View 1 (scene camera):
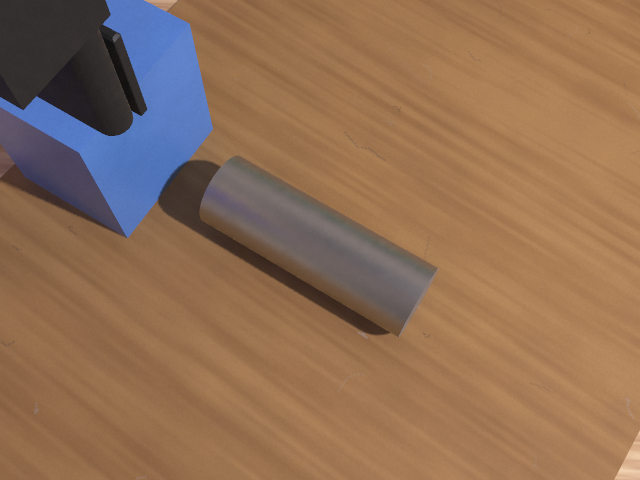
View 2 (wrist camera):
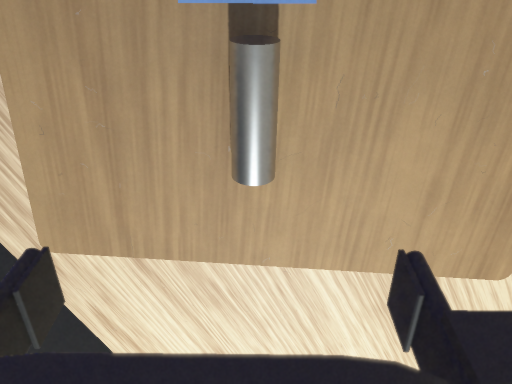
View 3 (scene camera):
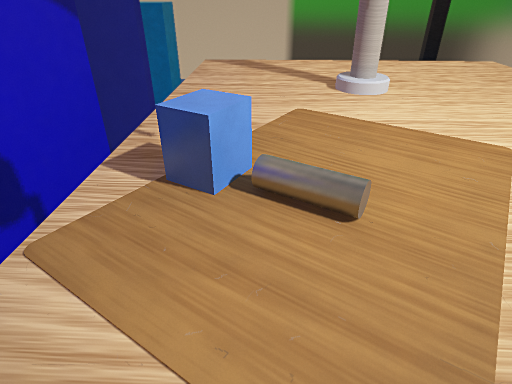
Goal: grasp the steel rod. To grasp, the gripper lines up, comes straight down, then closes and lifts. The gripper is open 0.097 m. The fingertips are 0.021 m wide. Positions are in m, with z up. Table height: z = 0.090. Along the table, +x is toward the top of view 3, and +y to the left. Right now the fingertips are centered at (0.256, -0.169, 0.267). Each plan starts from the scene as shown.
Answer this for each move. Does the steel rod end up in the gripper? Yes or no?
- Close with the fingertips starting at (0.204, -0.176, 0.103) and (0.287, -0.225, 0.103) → Yes
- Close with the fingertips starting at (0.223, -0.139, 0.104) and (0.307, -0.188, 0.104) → Yes
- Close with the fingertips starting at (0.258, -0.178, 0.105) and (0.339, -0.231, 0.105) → No
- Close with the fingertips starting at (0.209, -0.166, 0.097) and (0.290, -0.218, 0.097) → Yes
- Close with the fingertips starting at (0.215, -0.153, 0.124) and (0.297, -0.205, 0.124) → No
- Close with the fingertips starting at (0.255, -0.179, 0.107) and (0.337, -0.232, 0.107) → No
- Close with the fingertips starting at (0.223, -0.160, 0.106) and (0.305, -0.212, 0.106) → Yes
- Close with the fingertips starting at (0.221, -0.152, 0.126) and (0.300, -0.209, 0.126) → No
